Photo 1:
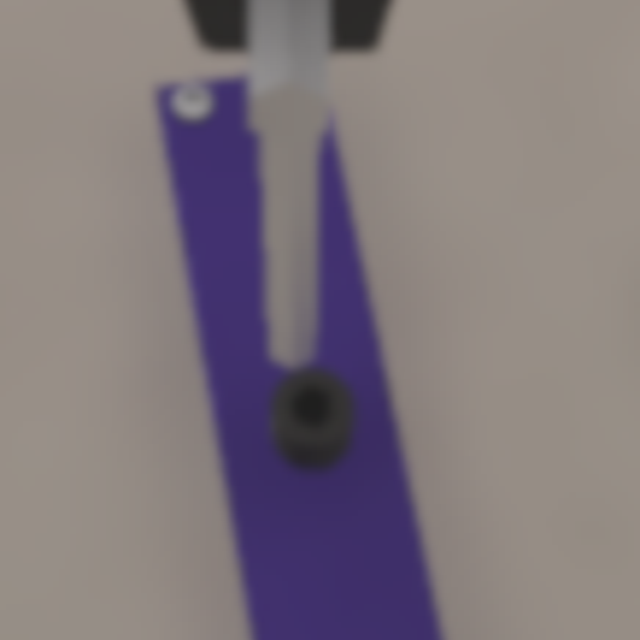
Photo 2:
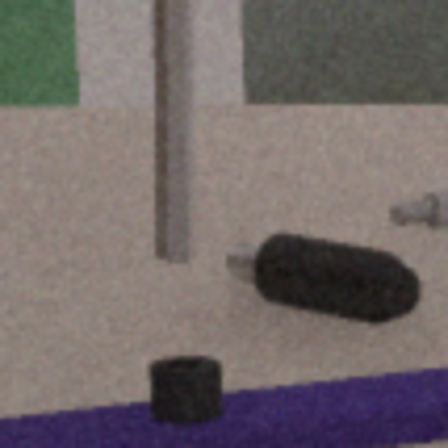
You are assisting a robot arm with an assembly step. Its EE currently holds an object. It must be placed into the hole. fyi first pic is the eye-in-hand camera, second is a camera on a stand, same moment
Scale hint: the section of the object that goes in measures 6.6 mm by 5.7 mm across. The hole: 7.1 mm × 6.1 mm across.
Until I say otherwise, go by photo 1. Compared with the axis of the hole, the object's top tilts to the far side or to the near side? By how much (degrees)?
3 degrees to the far side
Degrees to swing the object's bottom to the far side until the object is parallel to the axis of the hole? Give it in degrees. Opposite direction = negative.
3
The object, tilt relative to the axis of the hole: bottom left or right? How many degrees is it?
0 degrees
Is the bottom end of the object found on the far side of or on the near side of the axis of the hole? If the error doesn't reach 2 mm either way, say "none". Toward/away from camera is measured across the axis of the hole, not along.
none
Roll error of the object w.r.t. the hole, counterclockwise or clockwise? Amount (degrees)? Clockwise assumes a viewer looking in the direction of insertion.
Can't tell exactly from this view: somewhere between 20 degrees clockwise and 9 degrees counterclockwise. A closer look or another angle would help.
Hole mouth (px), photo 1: (312, 406)
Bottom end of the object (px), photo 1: (292, 347)
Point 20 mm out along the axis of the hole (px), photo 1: (314, 334)
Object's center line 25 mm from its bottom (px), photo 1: (291, 227)
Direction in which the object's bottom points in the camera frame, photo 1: [-0.06, 0.31, 0.95]
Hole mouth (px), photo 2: (185, 364)
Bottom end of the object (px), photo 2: (175, 259)
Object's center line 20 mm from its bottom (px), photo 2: (174, 141)
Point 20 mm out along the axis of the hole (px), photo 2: (179, 247)
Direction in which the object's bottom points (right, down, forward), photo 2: [-0.04, 0.97, 0.25]
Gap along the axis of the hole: 17.4 mm
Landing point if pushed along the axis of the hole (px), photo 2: (180, 360)
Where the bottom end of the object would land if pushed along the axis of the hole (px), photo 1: (293, 408)
